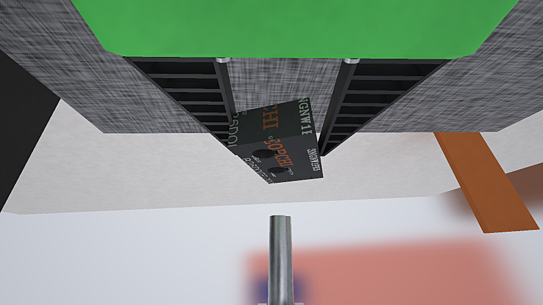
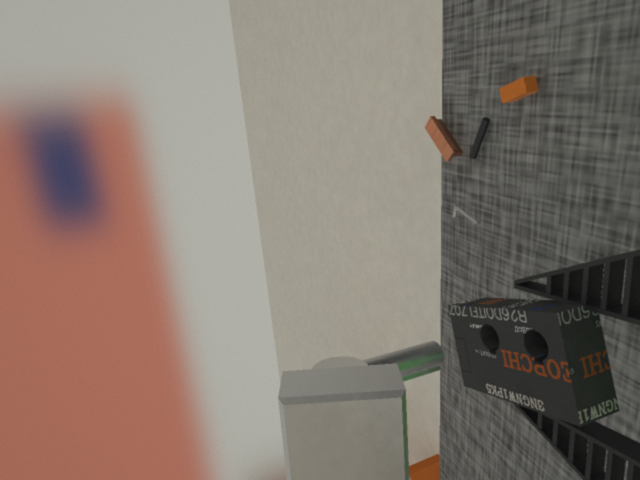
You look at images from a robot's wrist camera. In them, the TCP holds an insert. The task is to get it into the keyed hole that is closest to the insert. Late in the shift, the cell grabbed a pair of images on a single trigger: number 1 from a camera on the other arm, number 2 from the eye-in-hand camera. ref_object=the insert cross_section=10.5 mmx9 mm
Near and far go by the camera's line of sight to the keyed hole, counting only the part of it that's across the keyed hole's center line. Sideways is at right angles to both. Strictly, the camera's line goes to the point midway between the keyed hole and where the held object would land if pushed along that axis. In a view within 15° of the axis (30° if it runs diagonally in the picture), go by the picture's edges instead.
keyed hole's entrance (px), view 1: (276, 170)
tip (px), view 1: (278, 217)
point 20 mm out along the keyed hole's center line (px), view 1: (278, 208)
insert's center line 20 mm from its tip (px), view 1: (278, 263)
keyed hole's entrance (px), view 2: (489, 337)
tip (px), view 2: (435, 353)
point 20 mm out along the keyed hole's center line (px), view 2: (445, 350)
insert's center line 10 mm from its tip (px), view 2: (413, 359)
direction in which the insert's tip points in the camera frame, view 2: [0.91, -0.13, 0.40]
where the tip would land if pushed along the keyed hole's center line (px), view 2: (489, 337)
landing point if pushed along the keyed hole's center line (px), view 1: (276, 170)

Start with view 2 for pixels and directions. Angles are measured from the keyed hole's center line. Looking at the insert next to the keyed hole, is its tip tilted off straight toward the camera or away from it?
Its tip is tilted off away from the camera.

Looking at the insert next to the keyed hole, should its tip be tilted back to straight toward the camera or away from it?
Its tip should be tilted back toward the camera.

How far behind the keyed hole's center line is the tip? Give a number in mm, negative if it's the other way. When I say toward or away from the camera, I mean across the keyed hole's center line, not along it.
-0.1

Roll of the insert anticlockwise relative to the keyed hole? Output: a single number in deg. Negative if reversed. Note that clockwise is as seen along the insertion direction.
0.0

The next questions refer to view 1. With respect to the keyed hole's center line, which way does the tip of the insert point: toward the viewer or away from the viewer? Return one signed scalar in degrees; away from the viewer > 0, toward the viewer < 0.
4.3

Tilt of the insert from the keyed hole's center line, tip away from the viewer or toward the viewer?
away
